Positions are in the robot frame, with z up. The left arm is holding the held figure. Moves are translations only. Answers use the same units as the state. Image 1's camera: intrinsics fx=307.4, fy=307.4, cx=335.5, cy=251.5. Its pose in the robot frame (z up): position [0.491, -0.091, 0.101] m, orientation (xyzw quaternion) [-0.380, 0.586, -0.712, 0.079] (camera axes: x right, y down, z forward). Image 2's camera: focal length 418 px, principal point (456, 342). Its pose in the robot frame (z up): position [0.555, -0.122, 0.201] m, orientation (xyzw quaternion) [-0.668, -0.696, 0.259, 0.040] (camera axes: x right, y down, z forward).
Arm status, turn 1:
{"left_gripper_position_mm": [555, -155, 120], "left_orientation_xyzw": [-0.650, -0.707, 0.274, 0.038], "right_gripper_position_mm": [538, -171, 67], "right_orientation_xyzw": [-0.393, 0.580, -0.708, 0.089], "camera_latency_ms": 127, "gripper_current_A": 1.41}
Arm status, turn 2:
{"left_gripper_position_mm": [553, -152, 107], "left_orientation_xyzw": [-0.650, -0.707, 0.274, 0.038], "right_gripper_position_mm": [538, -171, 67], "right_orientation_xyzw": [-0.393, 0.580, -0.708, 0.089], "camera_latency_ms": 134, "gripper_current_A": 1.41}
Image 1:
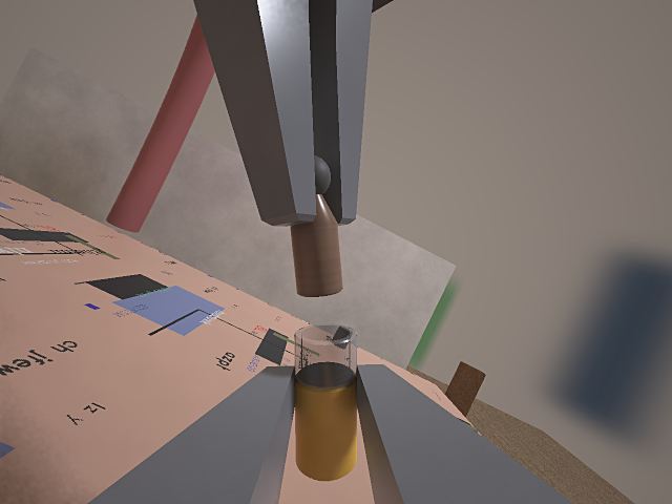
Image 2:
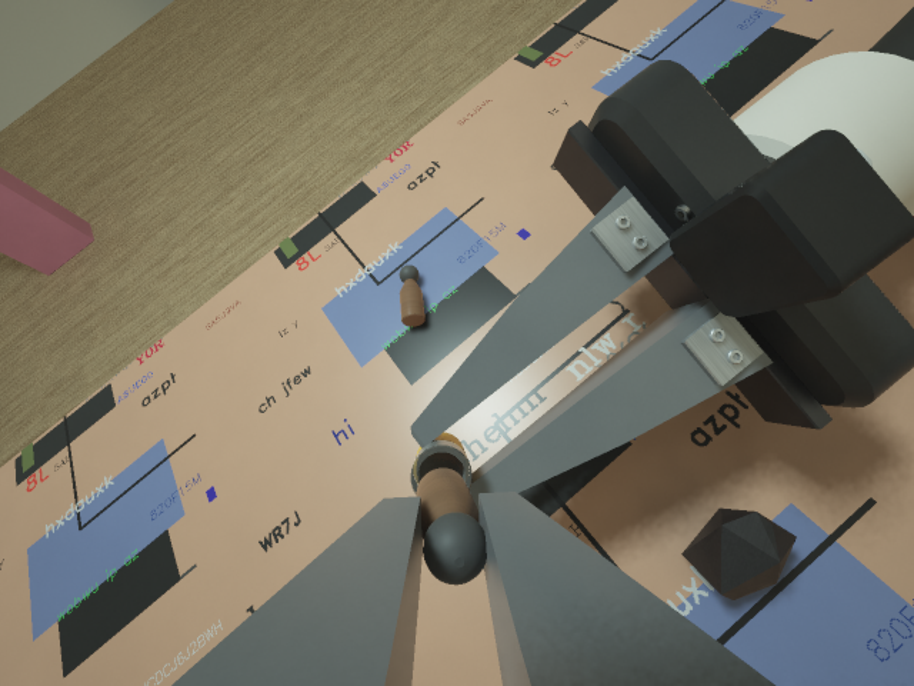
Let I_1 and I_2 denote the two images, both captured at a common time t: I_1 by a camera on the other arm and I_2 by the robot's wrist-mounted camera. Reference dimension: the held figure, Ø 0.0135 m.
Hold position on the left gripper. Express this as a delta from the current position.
[0, 0, 0]
